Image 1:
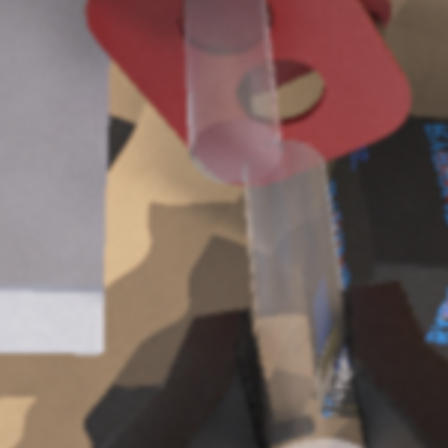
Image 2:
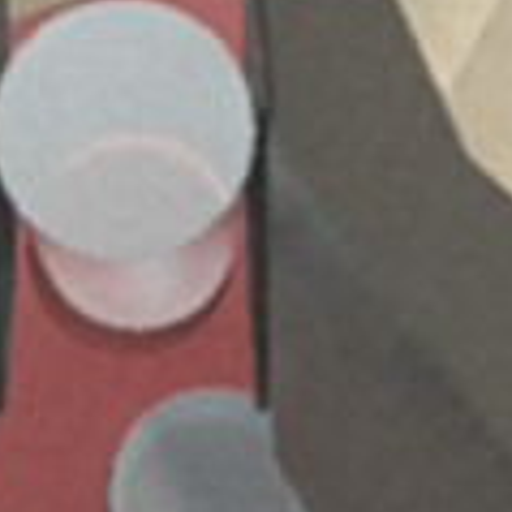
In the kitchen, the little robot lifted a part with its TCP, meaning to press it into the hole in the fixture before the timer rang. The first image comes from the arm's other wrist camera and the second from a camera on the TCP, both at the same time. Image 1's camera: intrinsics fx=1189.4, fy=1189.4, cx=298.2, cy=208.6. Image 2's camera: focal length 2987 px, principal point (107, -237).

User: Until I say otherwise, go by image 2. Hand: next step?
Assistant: Move the part 0.8 mm to the left. Then guide it straight in.
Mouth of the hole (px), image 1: (280, 93)
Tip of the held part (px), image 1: (283, 166)
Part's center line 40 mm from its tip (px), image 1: (308, 379)
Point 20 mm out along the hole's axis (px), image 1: (290, 180)
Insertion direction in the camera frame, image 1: [-0.09, -0.74, 0.67]
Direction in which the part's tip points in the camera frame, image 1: [-0.09, -0.74, 0.67]
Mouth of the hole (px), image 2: (130, 250)
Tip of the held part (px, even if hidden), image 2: (137, 231)
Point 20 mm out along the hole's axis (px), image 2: (124, 223)
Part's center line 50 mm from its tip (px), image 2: (123, 136)
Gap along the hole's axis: 17.0 mm
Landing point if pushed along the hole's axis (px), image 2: (141, 254)
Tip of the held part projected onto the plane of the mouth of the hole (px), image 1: (275, 93)

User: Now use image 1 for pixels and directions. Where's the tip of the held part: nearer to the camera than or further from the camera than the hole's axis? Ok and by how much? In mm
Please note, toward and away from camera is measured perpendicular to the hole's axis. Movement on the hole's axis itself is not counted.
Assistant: Nearer, 0.2 mm
